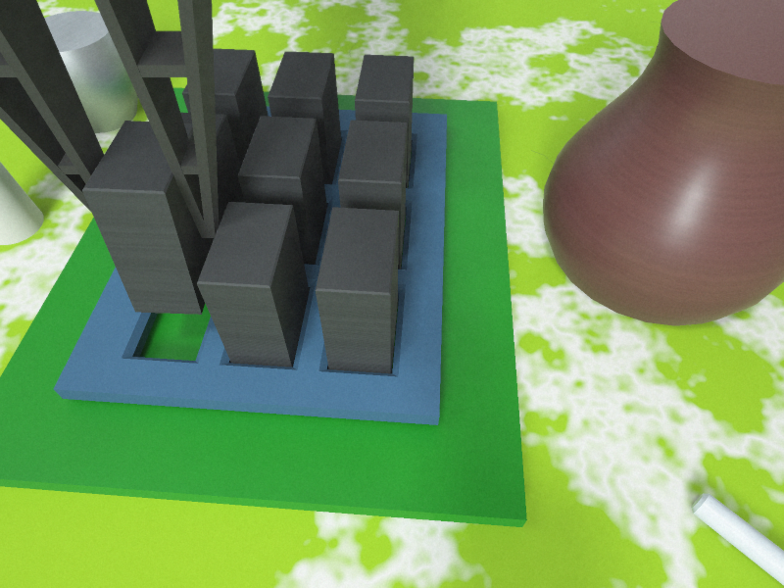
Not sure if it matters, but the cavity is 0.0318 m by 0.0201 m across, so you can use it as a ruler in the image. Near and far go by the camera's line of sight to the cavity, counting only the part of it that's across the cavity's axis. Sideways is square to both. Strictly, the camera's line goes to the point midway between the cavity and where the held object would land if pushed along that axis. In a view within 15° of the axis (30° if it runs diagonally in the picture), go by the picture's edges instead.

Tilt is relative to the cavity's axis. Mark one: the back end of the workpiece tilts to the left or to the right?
right
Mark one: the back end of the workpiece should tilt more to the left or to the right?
left
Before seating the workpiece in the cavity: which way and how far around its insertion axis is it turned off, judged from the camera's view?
counterclockwise 4°
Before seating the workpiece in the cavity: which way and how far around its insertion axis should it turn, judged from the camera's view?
clockwise 4°
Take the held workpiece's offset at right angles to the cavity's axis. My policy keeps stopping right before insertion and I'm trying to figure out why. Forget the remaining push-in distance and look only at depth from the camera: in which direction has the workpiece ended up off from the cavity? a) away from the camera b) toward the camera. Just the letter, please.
a
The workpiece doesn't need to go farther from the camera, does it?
No, it doesn't.
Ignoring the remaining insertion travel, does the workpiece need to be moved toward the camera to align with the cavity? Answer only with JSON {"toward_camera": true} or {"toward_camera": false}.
{"toward_camera": true}
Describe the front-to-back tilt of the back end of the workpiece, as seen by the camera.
Leaning away from the camera
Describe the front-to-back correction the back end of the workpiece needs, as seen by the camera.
Leaning toward the camera
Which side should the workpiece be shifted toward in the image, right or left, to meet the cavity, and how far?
Left, 6.1 mm
